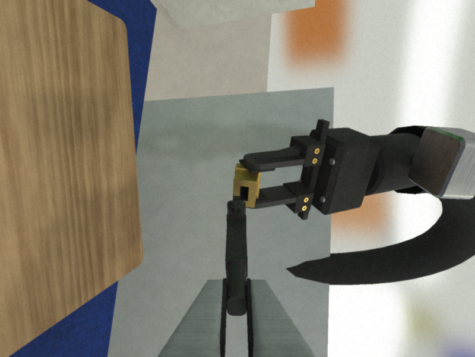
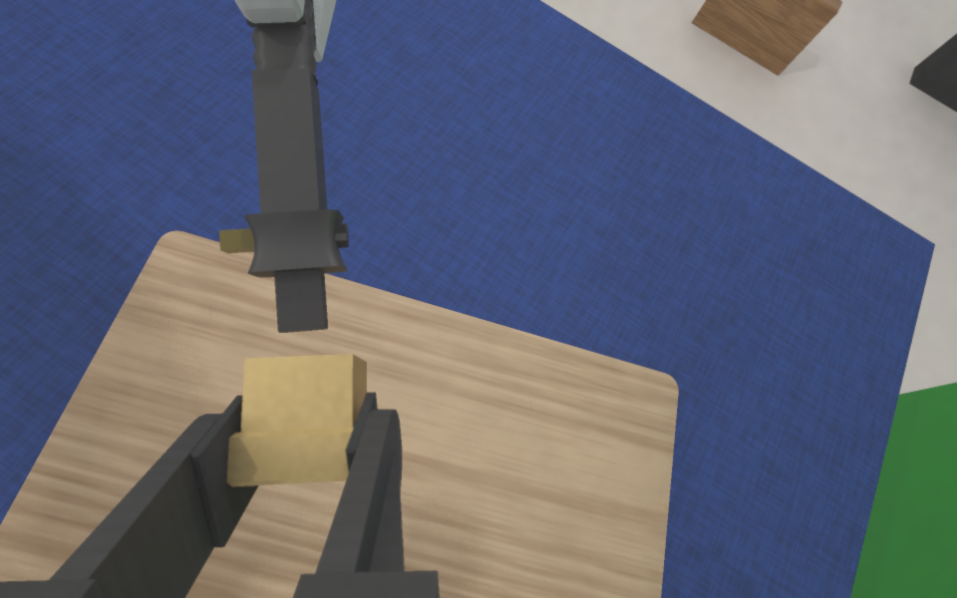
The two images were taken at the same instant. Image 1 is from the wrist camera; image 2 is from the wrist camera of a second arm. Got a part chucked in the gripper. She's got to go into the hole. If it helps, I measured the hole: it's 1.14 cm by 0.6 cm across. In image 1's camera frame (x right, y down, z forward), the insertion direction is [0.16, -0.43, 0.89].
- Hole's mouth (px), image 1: (244, 193)
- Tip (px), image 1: (236, 201)
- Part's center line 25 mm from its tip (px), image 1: (236, 225)
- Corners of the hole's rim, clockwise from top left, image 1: (240, 186), (248, 187), (247, 201), (239, 200)
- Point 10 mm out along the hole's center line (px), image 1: (242, 201)
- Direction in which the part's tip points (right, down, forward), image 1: [0.00, -0.49, 0.87]
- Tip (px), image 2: (303, 331)
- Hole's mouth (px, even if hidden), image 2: (310, 360)
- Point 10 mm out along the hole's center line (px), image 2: (311, 314)
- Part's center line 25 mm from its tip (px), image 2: (296, 220)
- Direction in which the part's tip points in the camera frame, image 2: [0.09, 0.99, -0.05]
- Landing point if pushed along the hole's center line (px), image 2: (302, 362)
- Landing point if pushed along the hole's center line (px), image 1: (238, 196)
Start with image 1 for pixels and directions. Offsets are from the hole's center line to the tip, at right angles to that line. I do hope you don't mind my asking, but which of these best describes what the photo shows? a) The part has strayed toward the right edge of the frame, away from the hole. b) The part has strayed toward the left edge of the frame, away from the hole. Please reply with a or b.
b
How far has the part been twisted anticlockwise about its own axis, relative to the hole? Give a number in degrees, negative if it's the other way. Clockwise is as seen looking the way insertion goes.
4
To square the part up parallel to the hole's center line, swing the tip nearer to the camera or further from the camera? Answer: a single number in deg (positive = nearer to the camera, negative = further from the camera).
-1
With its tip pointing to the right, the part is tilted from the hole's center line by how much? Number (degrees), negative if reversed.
-10
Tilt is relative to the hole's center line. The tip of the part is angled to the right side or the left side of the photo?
It is angled to the left side.
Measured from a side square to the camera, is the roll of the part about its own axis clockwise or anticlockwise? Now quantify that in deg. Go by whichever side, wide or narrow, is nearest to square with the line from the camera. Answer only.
1° anticlockwise
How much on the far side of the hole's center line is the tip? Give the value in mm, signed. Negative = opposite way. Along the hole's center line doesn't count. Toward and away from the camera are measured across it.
3.4
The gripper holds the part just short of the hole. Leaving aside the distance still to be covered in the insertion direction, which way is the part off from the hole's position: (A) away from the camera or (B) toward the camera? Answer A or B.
A
